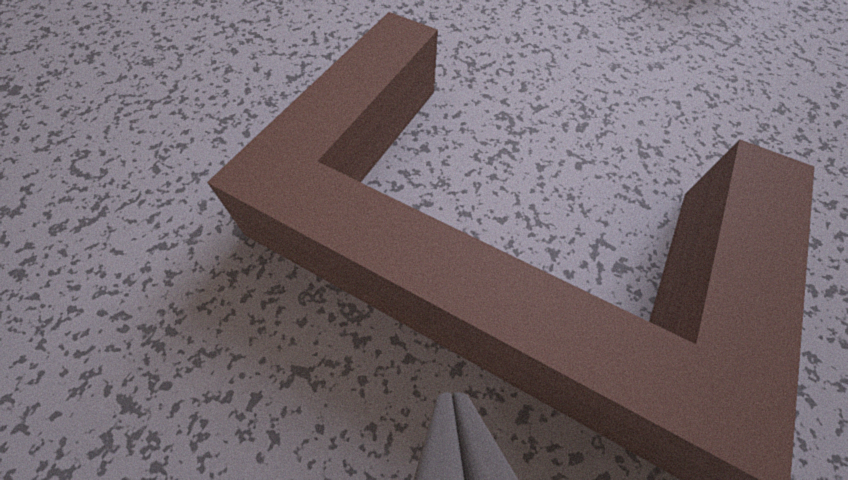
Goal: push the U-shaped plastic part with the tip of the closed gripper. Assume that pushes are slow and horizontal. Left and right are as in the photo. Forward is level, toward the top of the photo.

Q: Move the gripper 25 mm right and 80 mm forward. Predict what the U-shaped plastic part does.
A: It slides along with almost no turn.
